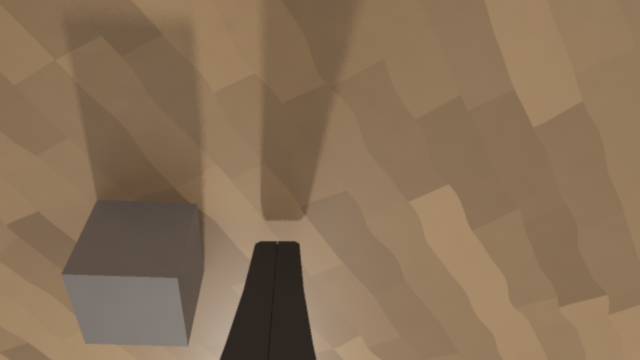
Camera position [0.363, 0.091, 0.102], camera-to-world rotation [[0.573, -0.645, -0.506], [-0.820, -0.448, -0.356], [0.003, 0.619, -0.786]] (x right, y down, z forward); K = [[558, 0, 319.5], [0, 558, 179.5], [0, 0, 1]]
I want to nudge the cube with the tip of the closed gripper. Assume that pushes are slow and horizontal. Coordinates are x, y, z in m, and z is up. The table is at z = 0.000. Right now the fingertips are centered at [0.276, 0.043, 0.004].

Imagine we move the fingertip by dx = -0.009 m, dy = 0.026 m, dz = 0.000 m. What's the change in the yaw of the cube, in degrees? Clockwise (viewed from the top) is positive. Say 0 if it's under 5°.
-30
